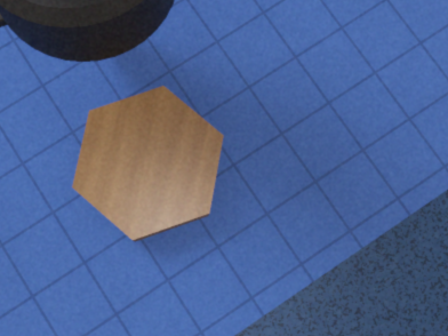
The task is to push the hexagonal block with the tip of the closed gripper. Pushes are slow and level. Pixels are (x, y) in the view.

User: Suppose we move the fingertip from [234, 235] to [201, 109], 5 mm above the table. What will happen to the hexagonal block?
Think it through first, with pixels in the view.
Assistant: In the view, it goes mostly up.
The center of mass is at [149, 163].
The push's line passes right of the center of mass.
Pushing up, right of the center of mass, turns it counterclockwise.
Answer: It slides, and turns counterclockwise by about 20° (seen from above).
